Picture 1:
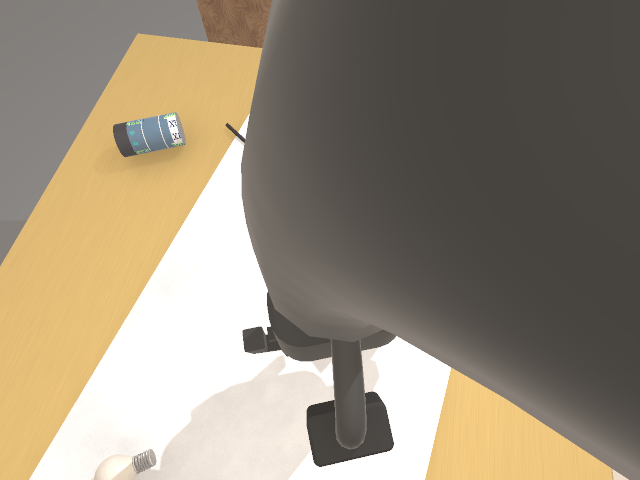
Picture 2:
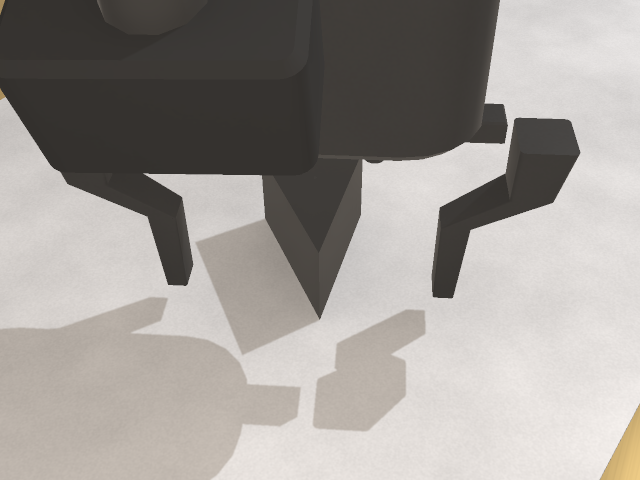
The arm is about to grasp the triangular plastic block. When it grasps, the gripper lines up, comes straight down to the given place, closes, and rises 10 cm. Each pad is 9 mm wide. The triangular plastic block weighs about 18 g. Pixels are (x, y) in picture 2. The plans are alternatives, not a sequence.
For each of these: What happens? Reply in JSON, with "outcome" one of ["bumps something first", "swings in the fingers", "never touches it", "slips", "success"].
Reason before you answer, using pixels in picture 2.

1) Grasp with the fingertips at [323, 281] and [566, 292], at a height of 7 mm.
Way in: a finger hits the triangular plastic block at [320, 244].
Answer: {"outcome": "bumps something first"}

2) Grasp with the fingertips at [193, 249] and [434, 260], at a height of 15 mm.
Way in: clear.
The fingers overlap it by 11 mm from their tips.
Width at the pads: 10 mm
Once gripped, the pads press on it about 20° from head-on.
Weight: about 18 g
Center of mass: [314, 216], 20 mm horizontally from the middle of where it's gripped
The pads can hold that.
Answer: {"outcome": "success"}
